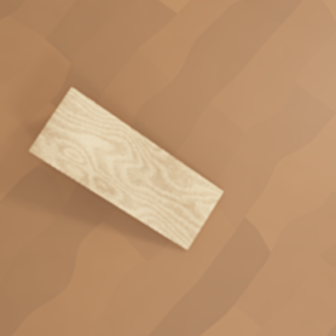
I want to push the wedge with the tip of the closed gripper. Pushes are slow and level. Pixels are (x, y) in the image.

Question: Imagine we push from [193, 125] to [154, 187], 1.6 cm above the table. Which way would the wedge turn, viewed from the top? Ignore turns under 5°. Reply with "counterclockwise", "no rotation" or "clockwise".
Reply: clockwise

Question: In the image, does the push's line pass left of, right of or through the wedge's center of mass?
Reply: Right of it

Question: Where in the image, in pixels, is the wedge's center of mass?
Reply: [112, 160]

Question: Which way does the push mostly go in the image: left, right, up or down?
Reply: down
